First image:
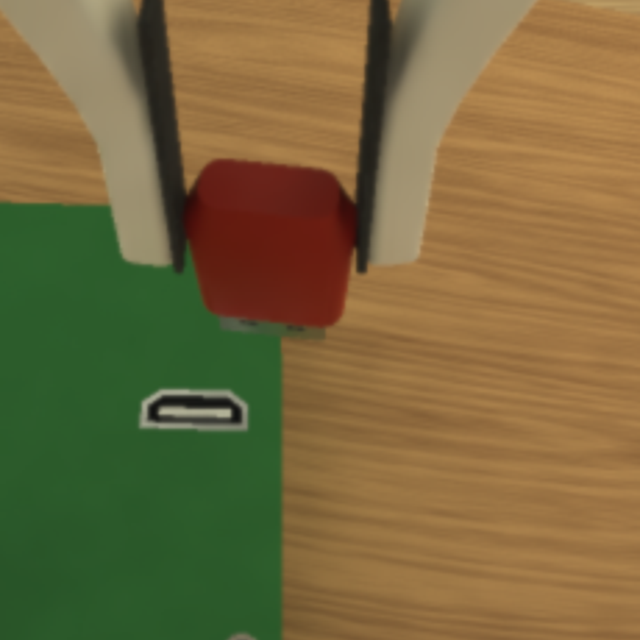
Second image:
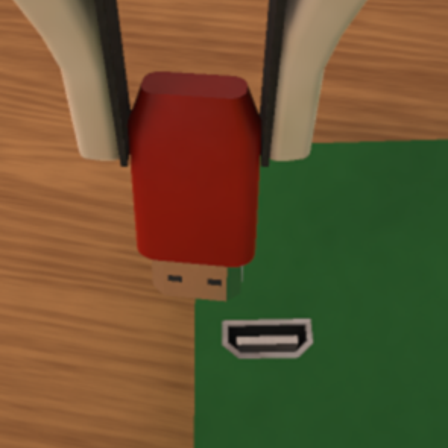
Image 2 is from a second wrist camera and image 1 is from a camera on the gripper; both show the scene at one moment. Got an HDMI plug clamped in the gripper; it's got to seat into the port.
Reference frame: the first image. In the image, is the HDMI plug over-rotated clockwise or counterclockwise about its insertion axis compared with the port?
clockwise

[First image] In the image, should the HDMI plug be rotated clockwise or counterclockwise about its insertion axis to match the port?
counterclockwise

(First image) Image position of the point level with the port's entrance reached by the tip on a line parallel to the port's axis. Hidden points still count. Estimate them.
(270, 410)

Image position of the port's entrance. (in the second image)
(267, 338)

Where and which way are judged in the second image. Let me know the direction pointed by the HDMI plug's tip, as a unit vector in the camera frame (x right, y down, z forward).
[0.00, 0.83, 0.55]

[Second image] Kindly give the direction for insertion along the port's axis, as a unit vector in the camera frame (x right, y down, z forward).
[0.04, 0.62, 0.78]

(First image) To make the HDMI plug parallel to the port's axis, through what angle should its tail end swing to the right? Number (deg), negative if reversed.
3

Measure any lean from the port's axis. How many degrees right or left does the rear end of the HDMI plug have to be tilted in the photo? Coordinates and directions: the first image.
3° right.

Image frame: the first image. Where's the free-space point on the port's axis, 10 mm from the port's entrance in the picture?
(191, 374)

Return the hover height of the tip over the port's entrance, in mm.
23.4

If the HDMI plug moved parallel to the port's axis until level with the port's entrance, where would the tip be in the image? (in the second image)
(203, 340)

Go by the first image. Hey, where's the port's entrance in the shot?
(194, 409)

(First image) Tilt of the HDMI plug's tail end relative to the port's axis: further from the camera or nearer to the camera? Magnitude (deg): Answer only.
18° nearer

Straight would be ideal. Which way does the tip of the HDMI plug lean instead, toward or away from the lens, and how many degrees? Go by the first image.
Away from the lens, 18°

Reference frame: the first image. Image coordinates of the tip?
(274, 320)

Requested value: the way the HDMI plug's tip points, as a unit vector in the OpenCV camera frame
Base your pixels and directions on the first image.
[0.00, 0.46, 0.89]

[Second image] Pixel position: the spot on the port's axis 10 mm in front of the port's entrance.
(268, 317)

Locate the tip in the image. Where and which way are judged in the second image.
(197, 288)
